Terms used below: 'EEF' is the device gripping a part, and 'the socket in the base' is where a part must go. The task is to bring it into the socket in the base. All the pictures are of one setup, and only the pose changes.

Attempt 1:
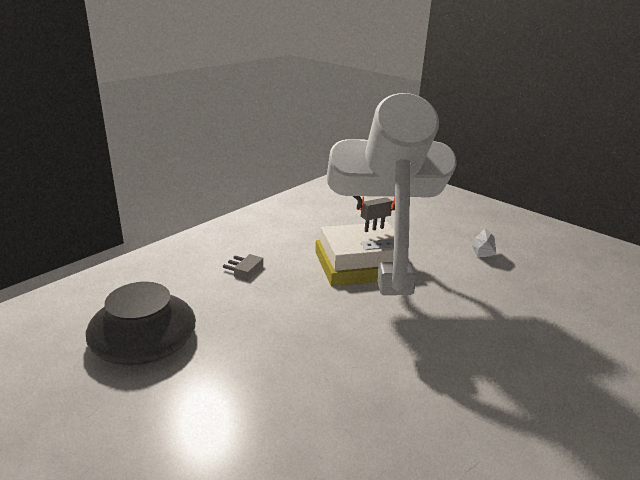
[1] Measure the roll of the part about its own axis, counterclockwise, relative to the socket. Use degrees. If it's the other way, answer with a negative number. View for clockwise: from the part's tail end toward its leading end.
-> 17.1
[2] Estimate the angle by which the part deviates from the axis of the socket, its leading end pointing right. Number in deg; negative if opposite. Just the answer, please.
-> -1.2
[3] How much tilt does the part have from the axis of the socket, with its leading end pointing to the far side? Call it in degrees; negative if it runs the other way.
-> -1.5
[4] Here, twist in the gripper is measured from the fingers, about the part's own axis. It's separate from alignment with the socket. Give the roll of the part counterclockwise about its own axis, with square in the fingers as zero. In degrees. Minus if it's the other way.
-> 28.2
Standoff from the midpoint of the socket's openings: 7.0 mm

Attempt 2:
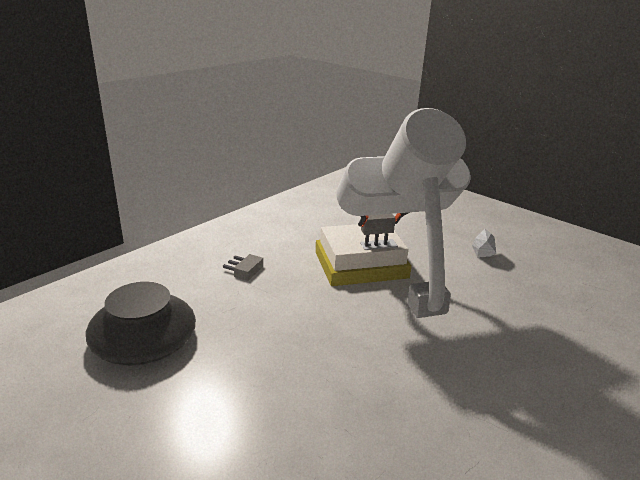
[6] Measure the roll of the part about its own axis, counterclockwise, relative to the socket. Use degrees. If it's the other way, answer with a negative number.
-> 0.0
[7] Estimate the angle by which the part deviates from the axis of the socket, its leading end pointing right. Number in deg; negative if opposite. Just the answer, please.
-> 0.0
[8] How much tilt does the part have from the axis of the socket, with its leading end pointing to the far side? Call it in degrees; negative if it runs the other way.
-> 0.0
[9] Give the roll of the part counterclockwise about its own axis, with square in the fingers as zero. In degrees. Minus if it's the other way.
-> 0.0
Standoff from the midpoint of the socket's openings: 0.2 mm

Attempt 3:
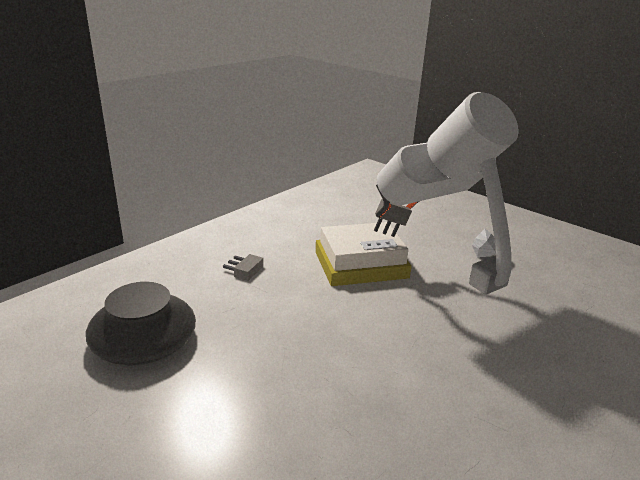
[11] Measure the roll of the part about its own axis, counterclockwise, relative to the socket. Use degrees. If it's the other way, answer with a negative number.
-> -1.6
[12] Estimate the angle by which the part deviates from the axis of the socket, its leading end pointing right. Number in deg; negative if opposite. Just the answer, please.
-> -17.1
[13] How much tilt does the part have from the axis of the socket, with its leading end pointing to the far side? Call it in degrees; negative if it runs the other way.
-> -13.0
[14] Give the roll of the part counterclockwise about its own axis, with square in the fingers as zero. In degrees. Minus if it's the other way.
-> -21.5
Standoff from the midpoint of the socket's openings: 13.3 mm

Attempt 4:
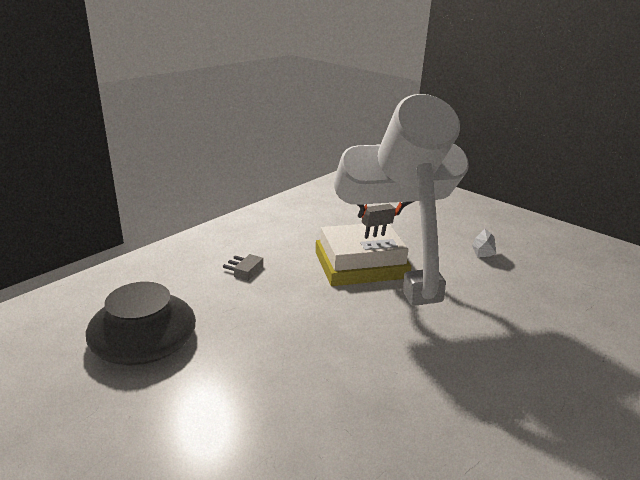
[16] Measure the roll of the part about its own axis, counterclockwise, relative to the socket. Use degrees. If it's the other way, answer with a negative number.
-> 15.3
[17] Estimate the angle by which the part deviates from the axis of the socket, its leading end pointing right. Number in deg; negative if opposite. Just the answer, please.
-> -4.4
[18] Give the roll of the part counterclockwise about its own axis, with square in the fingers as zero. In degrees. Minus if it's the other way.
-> 17.7
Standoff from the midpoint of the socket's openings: 10.0 mm

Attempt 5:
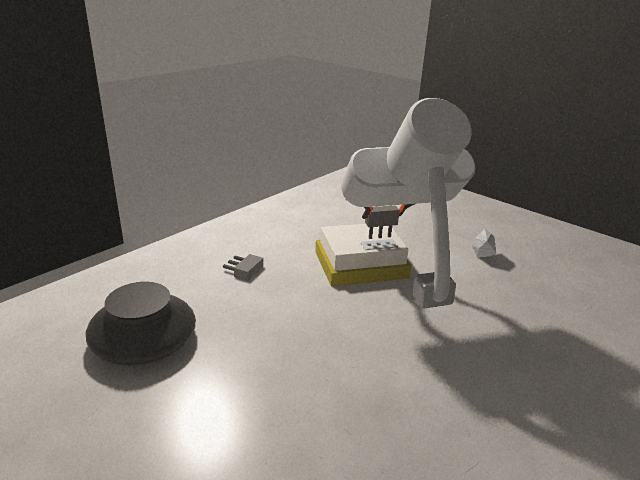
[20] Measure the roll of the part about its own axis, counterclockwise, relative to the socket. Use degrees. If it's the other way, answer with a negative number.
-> 0.0
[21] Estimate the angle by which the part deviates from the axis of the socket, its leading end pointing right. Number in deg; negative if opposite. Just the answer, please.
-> 0.0
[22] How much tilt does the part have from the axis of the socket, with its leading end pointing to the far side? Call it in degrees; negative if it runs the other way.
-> 0.0
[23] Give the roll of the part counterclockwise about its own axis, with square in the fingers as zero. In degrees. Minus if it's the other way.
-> 0.0
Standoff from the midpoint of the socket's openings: 8.6 mm

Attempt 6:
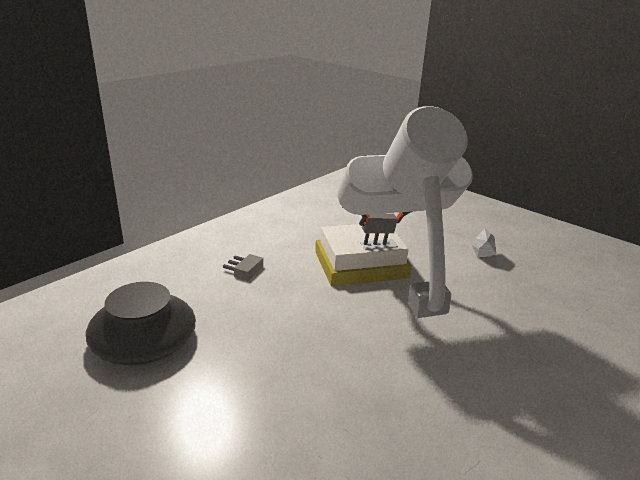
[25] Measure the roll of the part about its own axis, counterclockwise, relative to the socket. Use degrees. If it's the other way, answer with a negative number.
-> -0.8
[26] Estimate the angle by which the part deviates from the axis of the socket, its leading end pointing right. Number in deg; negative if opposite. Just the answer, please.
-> -5.7
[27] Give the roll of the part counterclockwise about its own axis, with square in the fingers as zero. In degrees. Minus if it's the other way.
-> -0.1
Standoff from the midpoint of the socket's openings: 2.7 mm

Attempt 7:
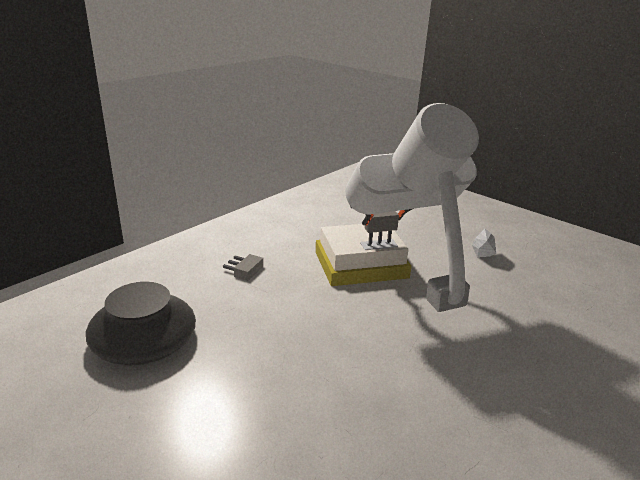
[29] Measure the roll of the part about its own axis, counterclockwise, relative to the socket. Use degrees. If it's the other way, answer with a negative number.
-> 1.3
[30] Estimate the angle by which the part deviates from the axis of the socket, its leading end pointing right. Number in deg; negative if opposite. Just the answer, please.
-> 0.8
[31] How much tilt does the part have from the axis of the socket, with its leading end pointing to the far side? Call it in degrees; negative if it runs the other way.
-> -0.4
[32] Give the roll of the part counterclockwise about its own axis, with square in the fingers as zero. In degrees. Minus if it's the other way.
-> -4.6
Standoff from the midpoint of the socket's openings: 2.5 mm
